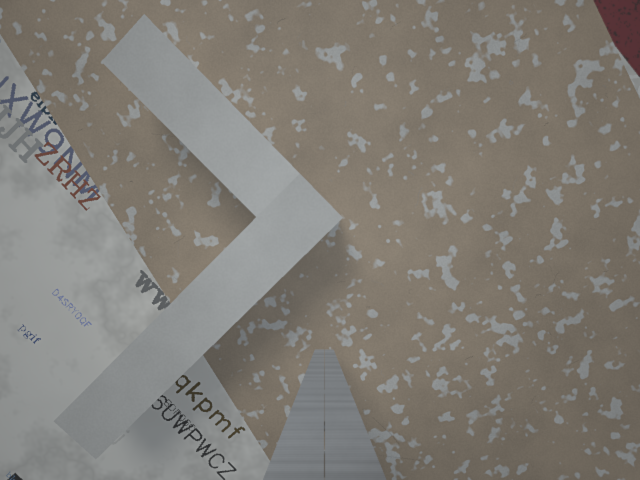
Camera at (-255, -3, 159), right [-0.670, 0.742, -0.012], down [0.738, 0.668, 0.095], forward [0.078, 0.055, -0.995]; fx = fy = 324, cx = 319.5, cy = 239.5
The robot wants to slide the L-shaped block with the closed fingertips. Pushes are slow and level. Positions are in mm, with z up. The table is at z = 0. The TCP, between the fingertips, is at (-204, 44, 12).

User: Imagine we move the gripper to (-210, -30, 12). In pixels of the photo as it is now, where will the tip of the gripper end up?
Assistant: (213, 240)

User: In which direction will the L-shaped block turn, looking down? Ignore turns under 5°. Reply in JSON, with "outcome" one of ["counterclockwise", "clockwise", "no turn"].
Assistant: {"outcome": "no turn"}

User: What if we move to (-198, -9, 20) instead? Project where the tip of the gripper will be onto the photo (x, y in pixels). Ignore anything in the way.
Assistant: (225, 294)

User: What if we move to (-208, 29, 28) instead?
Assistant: (304, 341)

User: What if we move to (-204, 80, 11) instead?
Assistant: (379, 403)

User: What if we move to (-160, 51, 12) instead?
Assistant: (275, 429)

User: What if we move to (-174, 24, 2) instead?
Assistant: (254, 363)
